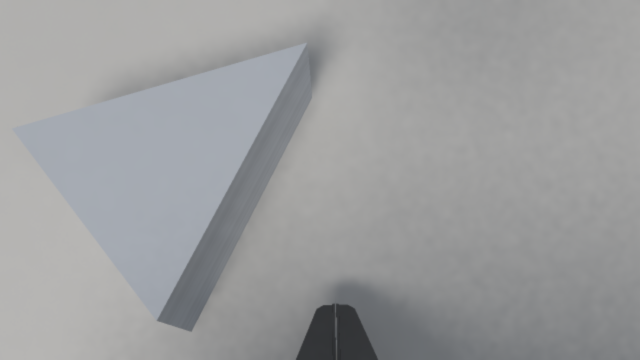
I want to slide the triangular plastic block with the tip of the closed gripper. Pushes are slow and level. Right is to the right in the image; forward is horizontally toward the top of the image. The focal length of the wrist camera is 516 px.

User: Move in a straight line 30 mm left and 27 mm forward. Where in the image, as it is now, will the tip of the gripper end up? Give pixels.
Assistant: (209, 198)

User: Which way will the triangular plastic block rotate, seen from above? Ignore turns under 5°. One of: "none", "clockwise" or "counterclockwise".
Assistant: none
